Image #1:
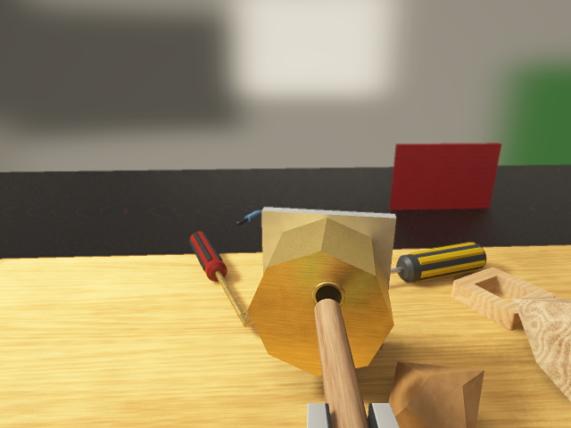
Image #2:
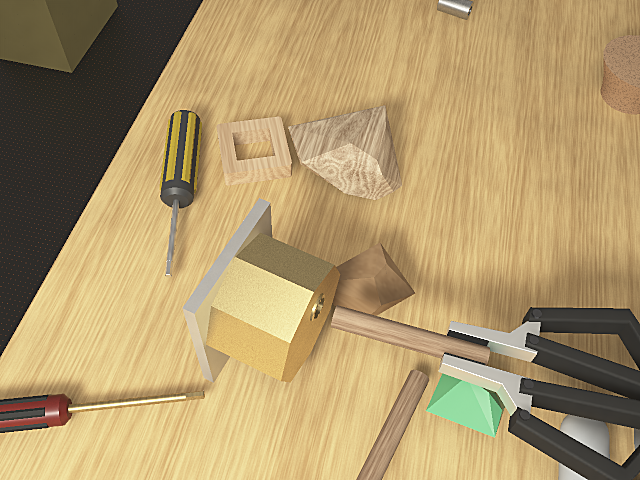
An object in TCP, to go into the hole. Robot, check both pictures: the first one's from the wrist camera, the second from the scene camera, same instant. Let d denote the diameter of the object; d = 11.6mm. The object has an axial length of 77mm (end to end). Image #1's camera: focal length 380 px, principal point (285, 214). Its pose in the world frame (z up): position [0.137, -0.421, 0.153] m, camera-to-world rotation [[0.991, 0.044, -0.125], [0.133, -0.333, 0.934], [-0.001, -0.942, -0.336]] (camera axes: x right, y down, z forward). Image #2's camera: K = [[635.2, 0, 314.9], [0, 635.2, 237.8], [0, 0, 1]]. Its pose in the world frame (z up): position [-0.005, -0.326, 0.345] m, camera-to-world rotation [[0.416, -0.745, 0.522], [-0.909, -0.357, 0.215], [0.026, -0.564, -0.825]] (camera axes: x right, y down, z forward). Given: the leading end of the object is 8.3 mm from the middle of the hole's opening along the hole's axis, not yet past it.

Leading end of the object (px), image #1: (327, 310)
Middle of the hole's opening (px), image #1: (328, 297)
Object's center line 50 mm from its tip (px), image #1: (344, 403)
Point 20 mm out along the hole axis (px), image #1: (325, 323)
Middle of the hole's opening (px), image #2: (319, 308)
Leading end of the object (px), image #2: (334, 316)
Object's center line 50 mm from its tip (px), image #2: (431, 343)
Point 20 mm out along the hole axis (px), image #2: (355, 324)
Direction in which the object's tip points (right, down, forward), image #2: [-0.96, -0.25, 0.15]
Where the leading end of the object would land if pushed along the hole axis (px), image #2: (319, 309)
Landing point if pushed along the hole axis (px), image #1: (328, 300)
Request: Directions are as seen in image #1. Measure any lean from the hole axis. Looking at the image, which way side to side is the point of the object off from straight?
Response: Left
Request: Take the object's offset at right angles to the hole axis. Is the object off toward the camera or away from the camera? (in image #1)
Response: away from the camera
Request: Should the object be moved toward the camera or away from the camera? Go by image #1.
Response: toward the camera
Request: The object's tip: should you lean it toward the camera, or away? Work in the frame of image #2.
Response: away
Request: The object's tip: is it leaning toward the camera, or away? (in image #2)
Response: toward
